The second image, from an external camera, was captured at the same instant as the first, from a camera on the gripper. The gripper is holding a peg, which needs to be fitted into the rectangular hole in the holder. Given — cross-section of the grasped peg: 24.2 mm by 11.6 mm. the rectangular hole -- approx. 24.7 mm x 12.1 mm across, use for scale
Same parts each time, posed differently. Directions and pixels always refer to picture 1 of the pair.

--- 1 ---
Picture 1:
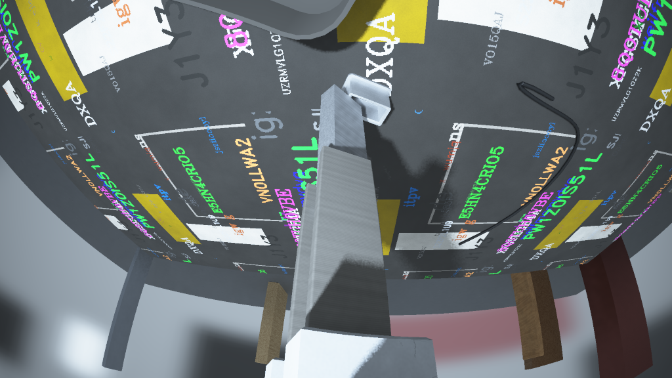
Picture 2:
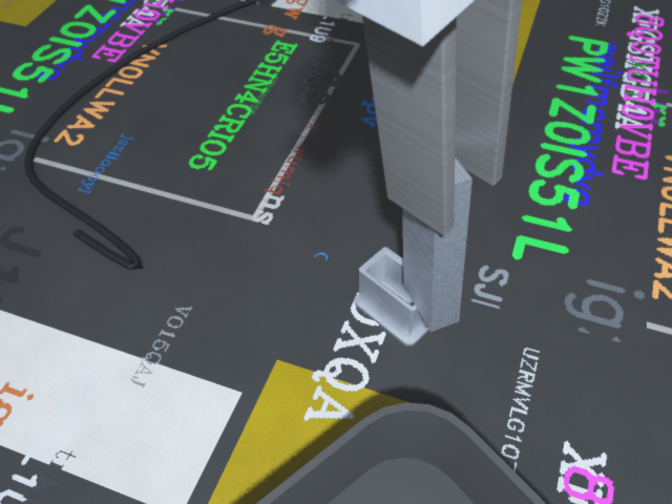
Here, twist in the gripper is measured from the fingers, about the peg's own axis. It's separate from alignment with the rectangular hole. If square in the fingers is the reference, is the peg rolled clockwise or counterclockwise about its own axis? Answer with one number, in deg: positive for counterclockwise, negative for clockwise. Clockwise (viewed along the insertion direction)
-24

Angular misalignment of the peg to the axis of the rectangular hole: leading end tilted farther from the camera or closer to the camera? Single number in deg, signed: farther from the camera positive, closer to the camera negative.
-1

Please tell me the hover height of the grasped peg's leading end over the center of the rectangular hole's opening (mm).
1

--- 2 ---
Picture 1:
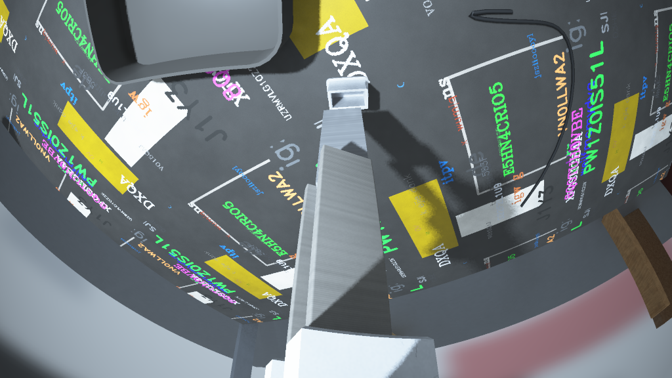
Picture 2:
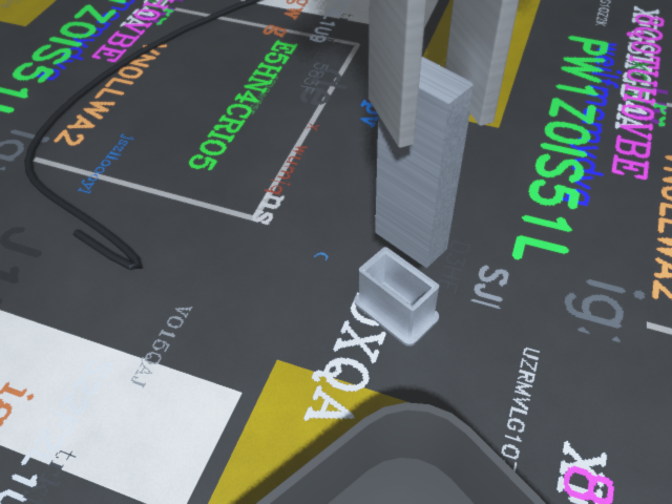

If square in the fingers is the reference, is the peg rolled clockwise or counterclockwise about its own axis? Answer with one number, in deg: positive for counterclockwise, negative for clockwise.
26

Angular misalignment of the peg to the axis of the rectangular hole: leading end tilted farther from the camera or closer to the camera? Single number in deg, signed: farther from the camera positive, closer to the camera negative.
0

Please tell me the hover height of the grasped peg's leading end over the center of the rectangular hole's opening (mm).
27

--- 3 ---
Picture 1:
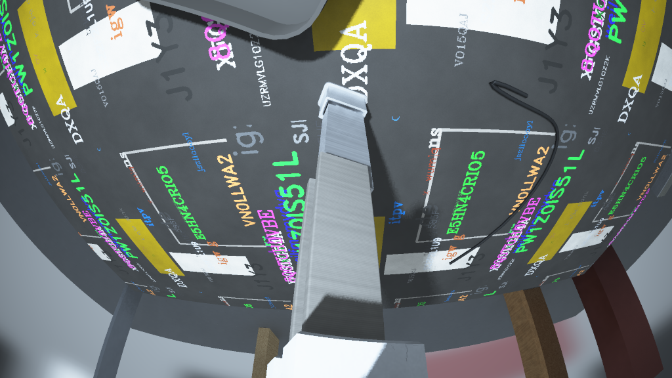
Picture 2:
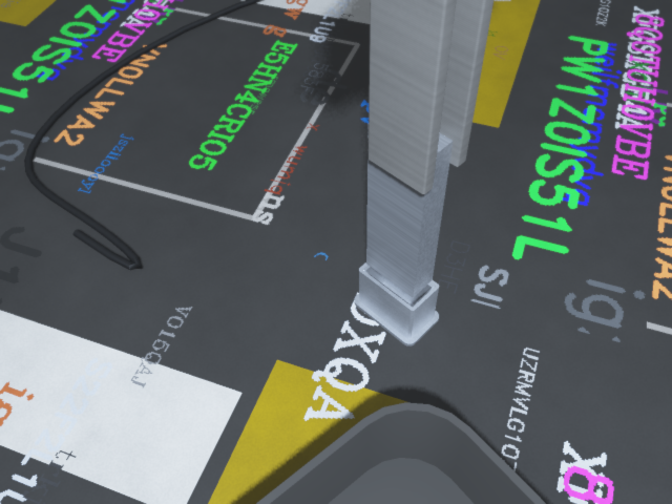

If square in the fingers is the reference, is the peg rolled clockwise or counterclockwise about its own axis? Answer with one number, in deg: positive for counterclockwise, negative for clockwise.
0

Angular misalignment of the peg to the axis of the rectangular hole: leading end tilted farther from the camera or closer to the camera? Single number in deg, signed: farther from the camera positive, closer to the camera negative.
0

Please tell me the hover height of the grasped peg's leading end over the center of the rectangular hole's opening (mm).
4

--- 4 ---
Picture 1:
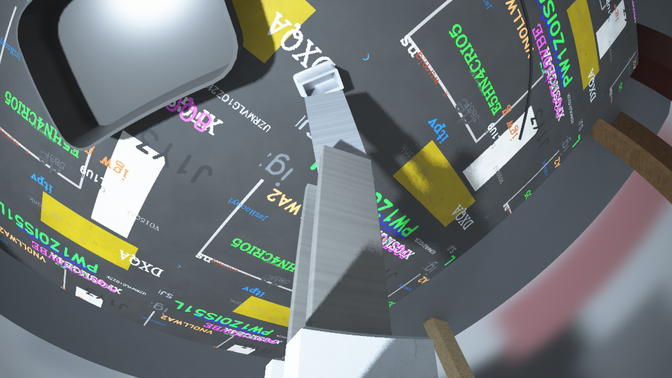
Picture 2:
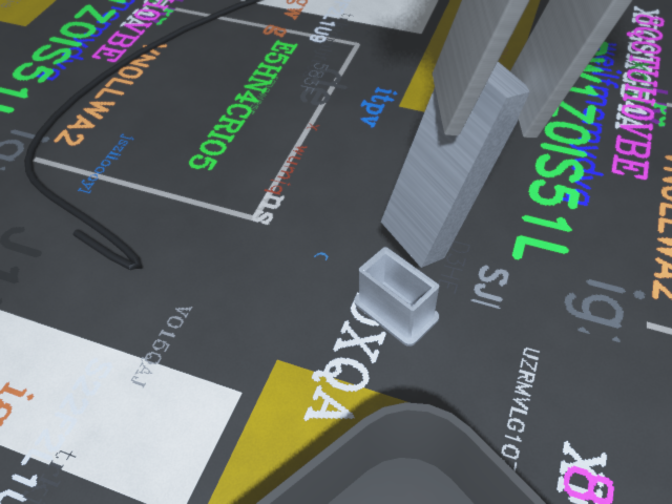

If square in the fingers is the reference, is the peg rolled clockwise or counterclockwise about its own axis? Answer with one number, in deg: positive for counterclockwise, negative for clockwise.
28

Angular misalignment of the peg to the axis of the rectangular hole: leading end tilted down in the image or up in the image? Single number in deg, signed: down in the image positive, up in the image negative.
-15

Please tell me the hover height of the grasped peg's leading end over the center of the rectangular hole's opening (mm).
26

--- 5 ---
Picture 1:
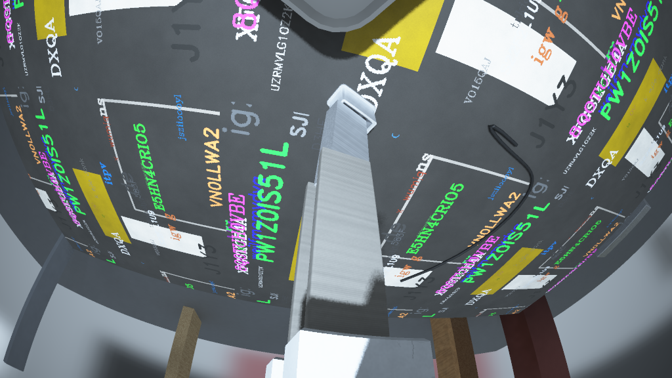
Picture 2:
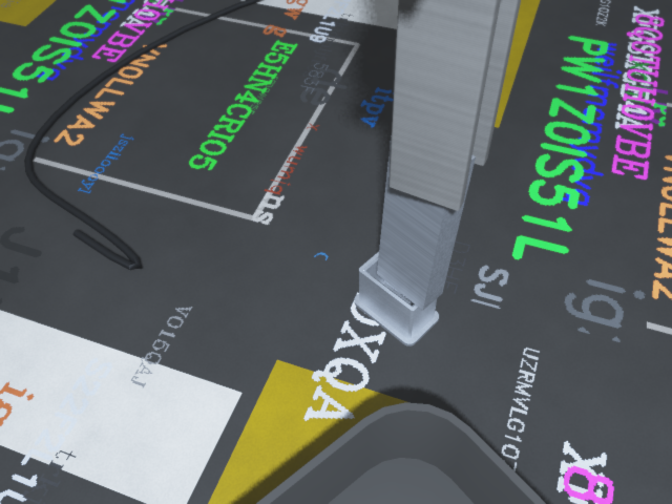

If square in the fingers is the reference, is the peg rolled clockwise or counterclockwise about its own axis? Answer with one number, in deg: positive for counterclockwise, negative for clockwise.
-18

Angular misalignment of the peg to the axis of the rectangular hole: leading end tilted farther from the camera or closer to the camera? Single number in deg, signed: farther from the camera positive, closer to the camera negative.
0

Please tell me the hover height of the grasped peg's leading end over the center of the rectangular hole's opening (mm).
1
